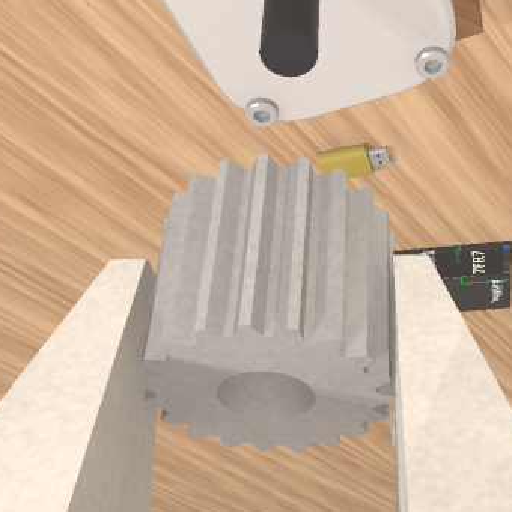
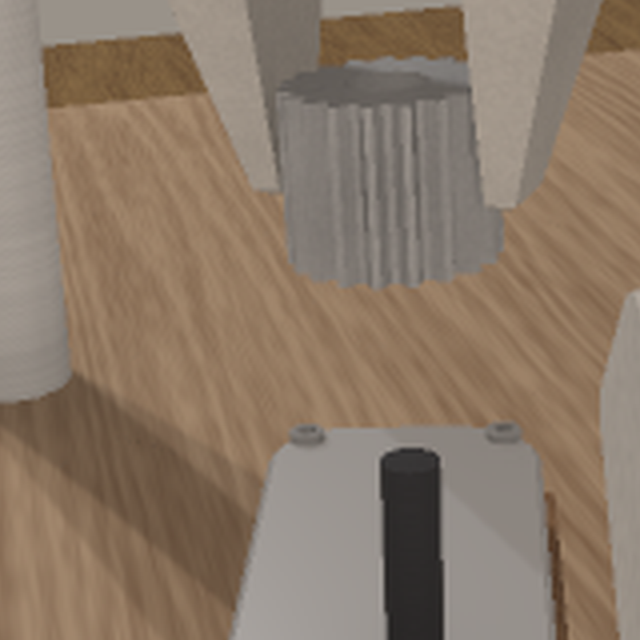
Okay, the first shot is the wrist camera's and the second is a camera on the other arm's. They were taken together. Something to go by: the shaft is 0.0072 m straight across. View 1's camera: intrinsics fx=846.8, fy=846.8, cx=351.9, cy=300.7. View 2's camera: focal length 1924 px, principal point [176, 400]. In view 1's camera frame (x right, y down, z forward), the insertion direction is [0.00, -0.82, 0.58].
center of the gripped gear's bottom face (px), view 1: [280, 234]
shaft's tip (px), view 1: [288, 54]
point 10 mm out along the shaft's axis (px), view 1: [285, 109]
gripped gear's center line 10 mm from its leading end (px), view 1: [273, 310]
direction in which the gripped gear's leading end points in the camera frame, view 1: [0.02, -0.82, 0.58]
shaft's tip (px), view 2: [410, 460]
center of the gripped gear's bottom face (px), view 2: [395, 253]
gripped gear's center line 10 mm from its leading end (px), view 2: [390, 168]
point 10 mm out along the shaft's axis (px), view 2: [407, 382]
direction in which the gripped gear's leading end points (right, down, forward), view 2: [0.09, 0.92, 0.37]
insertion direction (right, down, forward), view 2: [0.07, 0.92, 0.38]
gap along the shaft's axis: 26.7 mm
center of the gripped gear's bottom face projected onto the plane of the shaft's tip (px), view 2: [401, 468]
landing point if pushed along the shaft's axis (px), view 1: [289, 70]

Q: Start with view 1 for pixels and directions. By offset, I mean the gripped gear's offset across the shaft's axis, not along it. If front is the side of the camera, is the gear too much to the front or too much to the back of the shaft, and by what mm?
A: Too much to the back, 2.6 mm.

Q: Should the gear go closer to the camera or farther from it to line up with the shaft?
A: Closer

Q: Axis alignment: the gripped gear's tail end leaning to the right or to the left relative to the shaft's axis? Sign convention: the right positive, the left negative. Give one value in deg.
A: -1
